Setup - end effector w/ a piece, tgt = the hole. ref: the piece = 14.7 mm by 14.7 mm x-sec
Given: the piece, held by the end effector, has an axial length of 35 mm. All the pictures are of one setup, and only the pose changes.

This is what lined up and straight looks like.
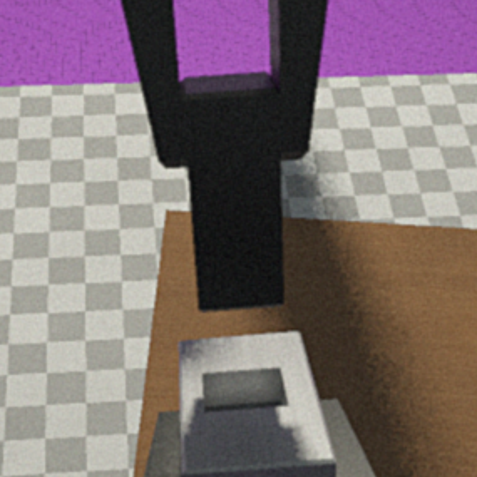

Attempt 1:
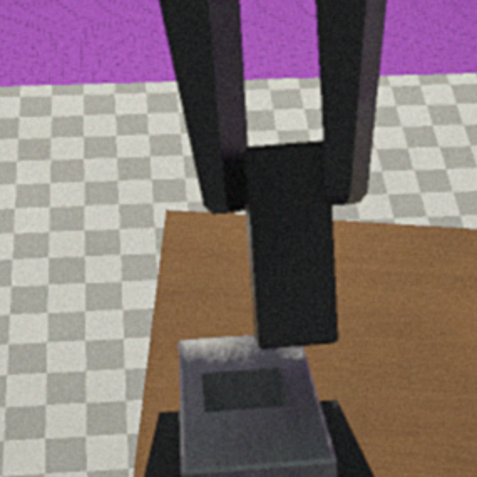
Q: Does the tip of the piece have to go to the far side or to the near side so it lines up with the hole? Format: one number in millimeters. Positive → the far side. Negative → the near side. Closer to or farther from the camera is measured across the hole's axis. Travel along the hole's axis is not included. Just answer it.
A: -7
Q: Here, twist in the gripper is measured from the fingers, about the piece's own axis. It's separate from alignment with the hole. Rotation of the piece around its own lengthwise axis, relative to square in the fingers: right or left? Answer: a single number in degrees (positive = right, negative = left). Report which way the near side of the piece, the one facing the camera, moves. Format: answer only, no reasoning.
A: 21
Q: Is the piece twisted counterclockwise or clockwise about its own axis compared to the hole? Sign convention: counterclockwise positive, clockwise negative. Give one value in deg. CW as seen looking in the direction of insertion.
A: -1
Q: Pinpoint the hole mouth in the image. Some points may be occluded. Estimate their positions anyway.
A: (243, 389)
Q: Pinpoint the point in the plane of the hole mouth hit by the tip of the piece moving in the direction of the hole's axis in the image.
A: (295, 370)

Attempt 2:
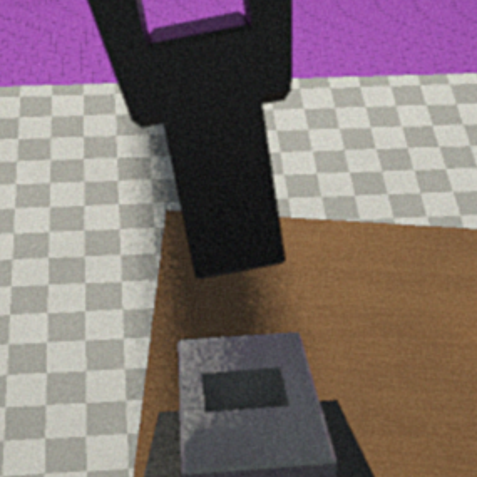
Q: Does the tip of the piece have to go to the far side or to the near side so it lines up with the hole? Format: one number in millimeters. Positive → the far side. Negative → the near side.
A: 6
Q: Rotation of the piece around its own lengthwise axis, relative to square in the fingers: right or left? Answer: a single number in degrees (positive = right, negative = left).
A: 0
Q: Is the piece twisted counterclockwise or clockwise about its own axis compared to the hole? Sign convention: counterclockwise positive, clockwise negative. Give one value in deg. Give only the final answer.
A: 0
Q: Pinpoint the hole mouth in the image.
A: (243, 389)
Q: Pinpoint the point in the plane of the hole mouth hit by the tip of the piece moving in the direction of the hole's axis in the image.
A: (246, 406)
